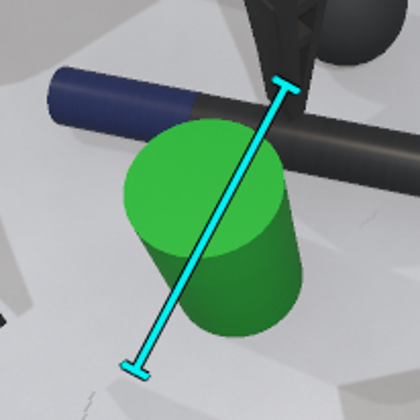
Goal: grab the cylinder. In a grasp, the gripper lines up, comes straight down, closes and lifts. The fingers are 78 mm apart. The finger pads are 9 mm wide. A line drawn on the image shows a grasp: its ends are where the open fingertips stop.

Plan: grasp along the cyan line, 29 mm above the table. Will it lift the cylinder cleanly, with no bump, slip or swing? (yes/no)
yes
